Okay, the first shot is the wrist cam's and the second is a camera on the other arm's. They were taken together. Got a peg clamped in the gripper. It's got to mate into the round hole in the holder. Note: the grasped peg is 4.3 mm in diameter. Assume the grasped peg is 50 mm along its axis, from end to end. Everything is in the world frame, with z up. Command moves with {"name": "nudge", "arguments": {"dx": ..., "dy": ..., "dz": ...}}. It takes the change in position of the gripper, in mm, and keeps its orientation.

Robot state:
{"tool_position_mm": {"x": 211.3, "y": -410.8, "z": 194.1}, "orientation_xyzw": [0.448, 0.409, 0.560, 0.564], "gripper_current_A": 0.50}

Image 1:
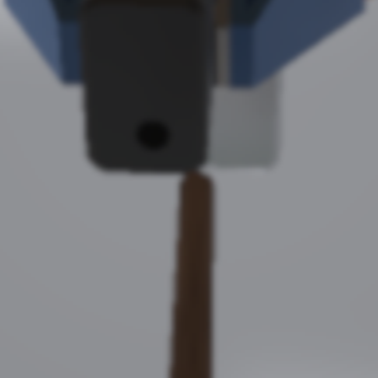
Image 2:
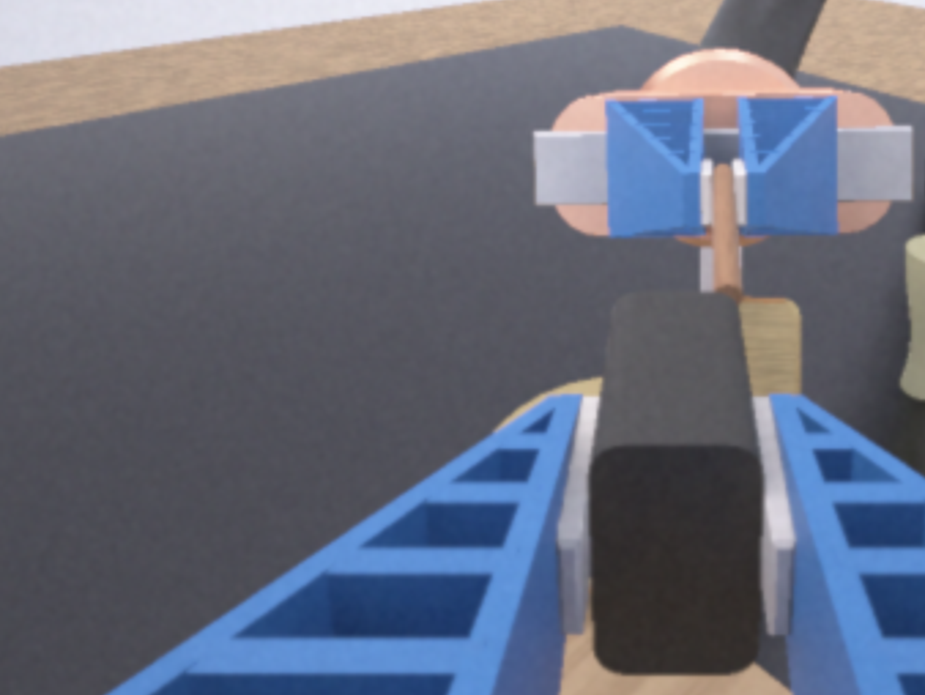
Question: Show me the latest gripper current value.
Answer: 0.50 A

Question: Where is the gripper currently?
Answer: {"x": 211.3, "y": -410.8, "z": 194.1}
